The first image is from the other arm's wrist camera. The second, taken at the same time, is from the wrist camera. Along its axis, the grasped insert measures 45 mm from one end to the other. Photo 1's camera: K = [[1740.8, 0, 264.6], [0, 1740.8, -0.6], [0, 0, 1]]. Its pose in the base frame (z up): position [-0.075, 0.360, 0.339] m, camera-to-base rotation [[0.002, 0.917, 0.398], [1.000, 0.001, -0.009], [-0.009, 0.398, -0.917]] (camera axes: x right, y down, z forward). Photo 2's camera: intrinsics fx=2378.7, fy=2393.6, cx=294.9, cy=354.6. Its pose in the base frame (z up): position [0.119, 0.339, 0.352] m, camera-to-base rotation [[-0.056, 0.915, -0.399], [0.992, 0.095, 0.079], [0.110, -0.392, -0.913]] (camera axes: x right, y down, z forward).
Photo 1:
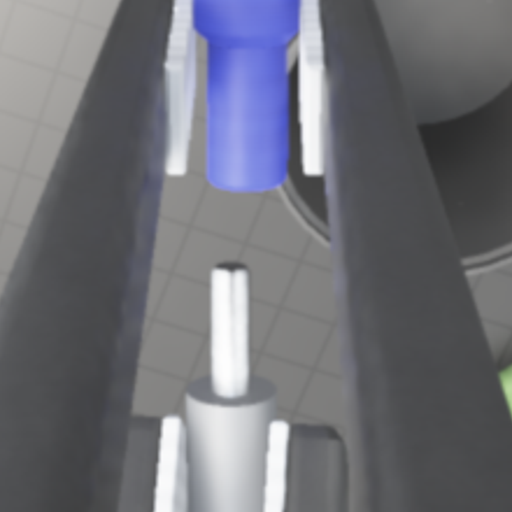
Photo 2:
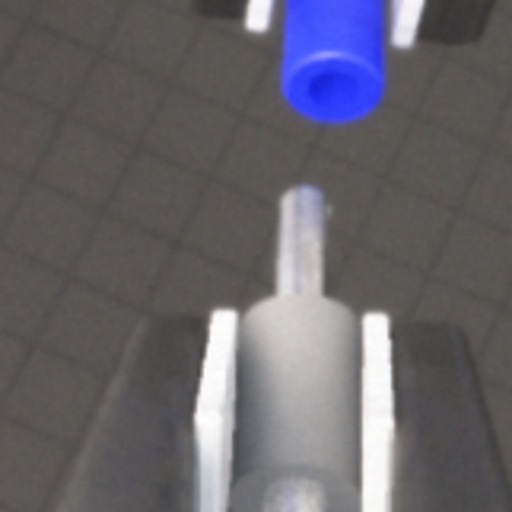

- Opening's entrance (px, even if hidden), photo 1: x=247, y=180
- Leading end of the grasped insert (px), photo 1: x=231, y=266
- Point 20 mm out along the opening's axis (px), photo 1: x=247, y=358
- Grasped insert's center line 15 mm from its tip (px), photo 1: x=231, y=396
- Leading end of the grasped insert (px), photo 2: x=305, y=200
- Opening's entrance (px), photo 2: x=333, y=89
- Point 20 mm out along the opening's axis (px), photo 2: x=329, y=270
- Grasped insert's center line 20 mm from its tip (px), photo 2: x=298, y=392
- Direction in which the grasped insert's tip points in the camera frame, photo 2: [0.03, -0.79, 0.61]
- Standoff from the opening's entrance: 10 mm
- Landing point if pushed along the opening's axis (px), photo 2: x=308, y=109
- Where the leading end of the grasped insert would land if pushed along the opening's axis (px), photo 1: x=230, y=174

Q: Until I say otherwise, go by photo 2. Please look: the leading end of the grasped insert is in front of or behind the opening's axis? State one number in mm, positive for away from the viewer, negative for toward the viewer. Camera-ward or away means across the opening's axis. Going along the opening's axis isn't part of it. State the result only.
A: 2

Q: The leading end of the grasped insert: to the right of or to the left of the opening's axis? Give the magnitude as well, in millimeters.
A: 2 mm left

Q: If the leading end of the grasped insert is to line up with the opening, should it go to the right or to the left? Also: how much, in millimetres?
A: 2 mm right
